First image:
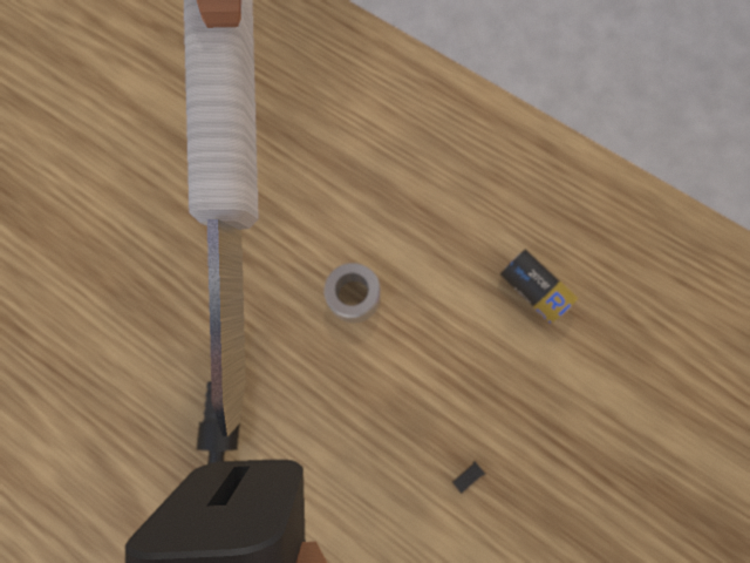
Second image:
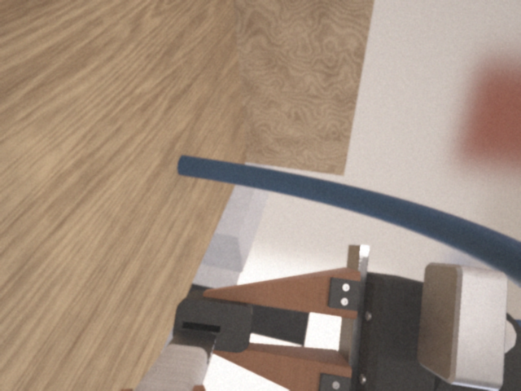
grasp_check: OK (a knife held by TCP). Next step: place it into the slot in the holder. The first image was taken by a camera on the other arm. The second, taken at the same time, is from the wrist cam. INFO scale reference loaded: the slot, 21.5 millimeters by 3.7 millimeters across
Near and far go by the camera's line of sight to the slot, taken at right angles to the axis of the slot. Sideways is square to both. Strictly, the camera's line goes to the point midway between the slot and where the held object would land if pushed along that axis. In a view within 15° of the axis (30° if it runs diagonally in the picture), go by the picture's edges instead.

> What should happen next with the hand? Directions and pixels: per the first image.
It's lined up and straight, so slide it straight in.
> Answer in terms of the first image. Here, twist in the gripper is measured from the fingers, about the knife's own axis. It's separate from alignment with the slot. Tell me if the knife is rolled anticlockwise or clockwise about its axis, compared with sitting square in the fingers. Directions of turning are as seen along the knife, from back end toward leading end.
Clockwise
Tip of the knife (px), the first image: [231, 429]
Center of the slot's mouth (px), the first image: [230, 484]
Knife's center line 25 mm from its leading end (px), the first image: [228, 310]
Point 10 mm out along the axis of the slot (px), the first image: [229, 435]
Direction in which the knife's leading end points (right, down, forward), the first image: [0.03, 1.00, -0.02]
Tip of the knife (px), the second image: [198, 331]
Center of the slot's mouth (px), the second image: [201, 327]
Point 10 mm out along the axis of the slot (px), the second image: [198, 331]
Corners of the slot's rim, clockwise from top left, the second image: [182, 321], [220, 326], [219, 332], [181, 328]
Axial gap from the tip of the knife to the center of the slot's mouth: 11.4 mm
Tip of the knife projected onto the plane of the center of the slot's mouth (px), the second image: [201, 326]
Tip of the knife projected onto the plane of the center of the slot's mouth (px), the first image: [232, 484]
